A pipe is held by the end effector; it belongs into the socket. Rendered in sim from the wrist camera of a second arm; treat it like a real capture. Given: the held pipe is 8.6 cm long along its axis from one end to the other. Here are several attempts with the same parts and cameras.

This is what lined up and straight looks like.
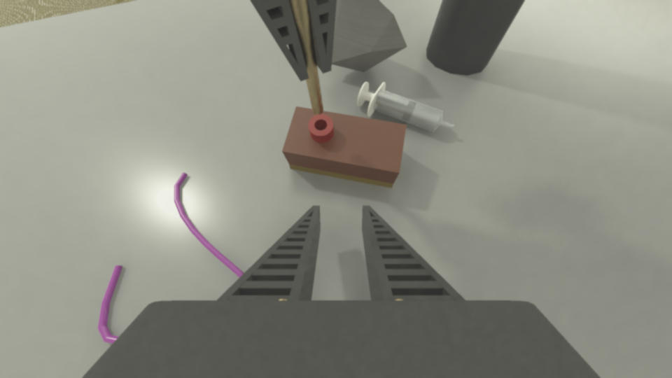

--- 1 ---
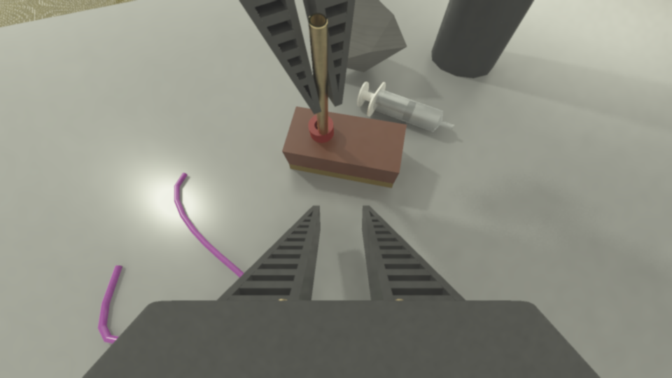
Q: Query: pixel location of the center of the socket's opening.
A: [320, 124]

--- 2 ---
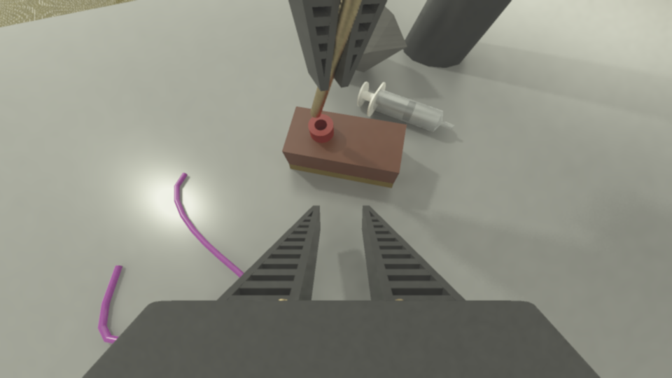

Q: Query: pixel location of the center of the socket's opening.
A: [320, 124]

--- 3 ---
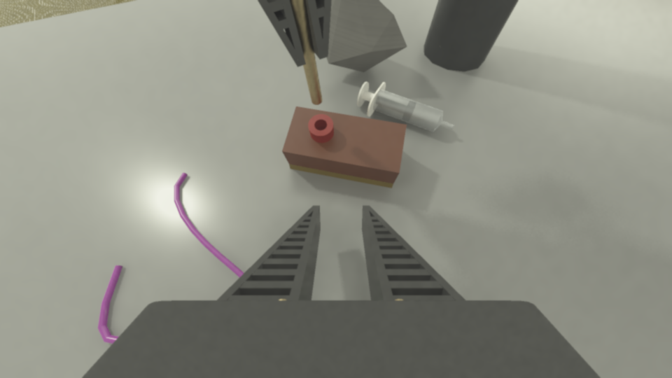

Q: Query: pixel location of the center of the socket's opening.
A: [320, 124]

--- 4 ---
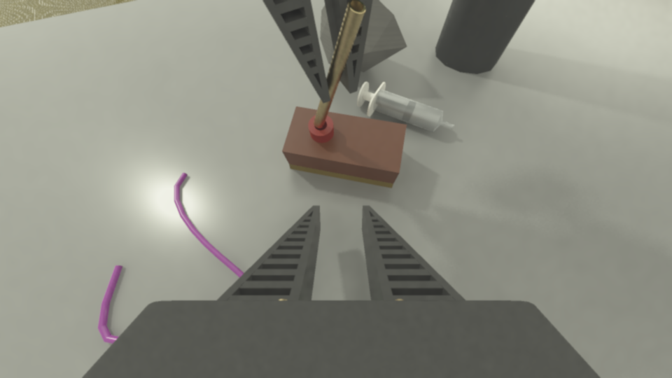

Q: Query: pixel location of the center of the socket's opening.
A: [320, 124]

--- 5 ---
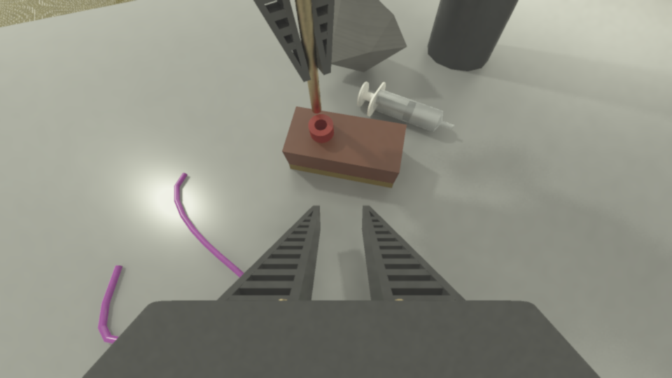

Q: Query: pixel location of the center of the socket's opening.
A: [320, 124]

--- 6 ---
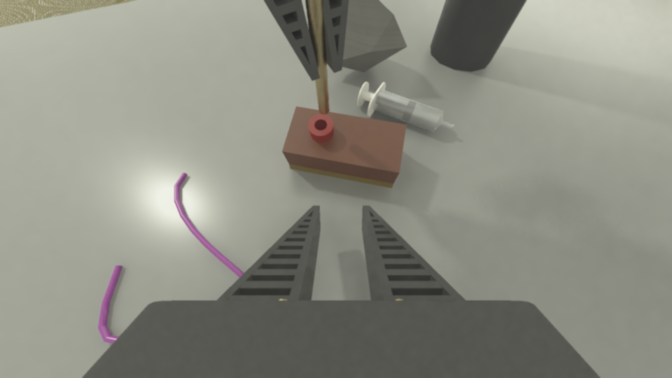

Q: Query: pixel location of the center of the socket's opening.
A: [320, 124]

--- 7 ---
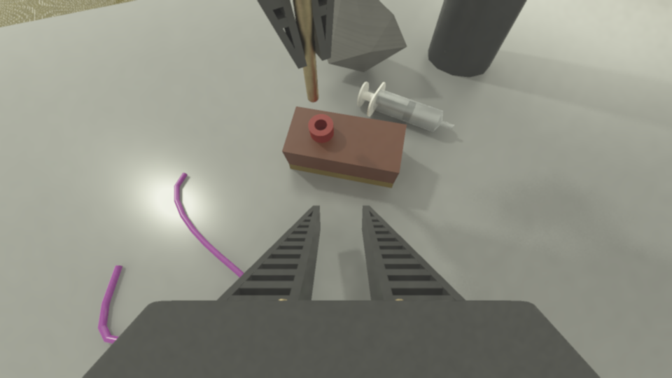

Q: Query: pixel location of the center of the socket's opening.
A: [320, 124]
